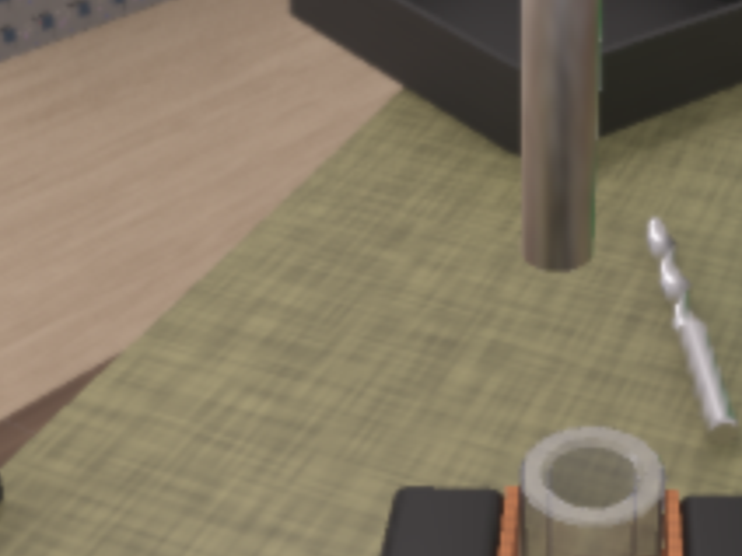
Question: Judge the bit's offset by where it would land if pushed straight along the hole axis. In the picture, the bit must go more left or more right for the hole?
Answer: More right
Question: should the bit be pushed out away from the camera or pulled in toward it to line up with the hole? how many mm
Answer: pulled in toward the camera, 3 mm
